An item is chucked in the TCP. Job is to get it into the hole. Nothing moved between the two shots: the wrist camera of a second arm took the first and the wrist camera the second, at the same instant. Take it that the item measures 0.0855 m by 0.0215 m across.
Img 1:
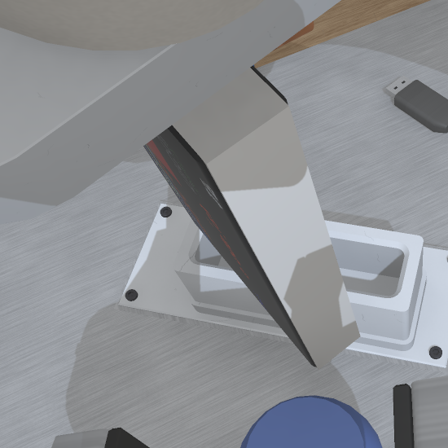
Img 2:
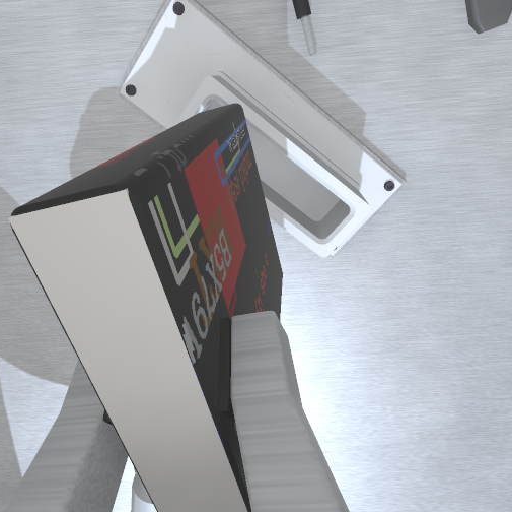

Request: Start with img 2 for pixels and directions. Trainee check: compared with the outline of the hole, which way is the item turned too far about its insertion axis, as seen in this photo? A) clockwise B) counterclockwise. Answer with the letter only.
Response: A

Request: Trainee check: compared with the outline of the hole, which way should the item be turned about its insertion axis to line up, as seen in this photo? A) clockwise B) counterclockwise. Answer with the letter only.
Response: B

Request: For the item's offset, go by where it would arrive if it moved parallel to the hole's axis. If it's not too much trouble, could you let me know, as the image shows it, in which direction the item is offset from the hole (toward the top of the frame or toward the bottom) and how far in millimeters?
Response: Toward the bottom of the frame, 10.6 mm

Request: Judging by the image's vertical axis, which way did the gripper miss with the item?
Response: Down

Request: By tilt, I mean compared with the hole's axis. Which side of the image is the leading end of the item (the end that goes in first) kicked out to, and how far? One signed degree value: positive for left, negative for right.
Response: -3°

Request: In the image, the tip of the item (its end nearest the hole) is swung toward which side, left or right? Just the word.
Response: right

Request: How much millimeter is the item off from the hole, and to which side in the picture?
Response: 13.1 mm to the left
